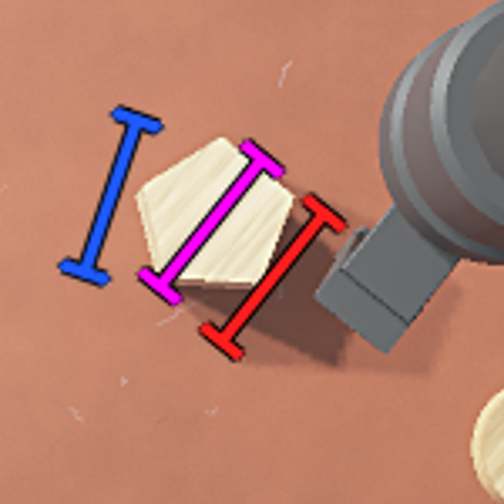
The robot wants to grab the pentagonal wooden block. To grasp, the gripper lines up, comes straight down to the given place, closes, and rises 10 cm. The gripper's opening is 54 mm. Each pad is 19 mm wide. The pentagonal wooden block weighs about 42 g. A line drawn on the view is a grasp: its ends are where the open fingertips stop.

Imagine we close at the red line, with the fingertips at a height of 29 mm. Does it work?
No.
